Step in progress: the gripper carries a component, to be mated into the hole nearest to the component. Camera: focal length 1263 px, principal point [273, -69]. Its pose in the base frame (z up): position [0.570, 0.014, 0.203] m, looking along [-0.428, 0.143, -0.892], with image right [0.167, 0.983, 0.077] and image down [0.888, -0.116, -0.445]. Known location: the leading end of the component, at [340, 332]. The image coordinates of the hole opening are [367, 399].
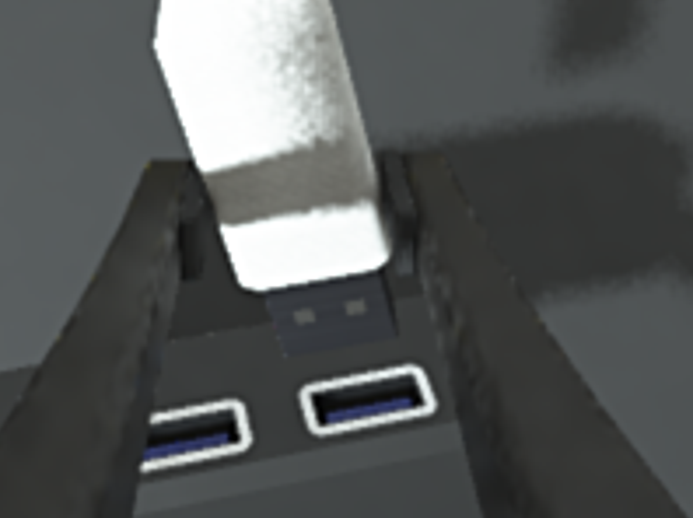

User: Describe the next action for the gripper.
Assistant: Swing the component's back end 11.7 degrees right and 2.7 degrees to the far side, pivoting on its leading end. Twist it 11.7 degrees counterclockwise, as seen from its back end. Move the component 2.9 mm right and 2.7 mm to the far side. Then slide it straight in.
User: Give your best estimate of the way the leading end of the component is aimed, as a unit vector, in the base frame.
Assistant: [0.56, 0.21, -0.80]
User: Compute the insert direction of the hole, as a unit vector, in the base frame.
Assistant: [0.57, 0.00, -0.82]
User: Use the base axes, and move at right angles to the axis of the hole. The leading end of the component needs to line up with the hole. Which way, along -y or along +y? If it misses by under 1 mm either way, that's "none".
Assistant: +y
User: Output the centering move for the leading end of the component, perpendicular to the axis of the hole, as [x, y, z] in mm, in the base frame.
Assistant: [-1.6, 3.4, -1.1]
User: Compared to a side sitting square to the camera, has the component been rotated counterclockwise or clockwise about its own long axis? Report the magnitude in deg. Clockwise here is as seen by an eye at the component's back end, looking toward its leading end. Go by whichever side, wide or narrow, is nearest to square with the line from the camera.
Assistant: 10.6 degrees clockwise
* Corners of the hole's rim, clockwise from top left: [308, 392], [414, 372], [427, 406], [318, 428]
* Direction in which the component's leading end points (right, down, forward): [0.24, 0.83, 0.50]
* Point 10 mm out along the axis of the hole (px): [367, 335]
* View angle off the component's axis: 42.0 degrees
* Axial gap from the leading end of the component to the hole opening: 13.2 mm
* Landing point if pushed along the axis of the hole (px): [341, 418]
